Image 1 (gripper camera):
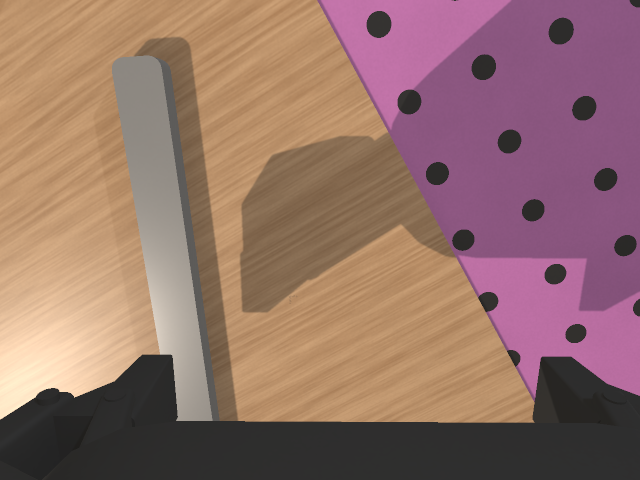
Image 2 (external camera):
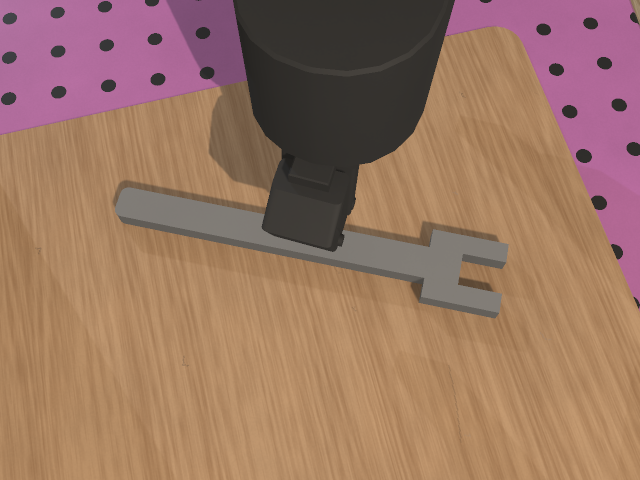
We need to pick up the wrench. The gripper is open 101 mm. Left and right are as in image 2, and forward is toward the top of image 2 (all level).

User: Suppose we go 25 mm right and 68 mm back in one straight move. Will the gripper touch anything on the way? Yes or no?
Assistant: No
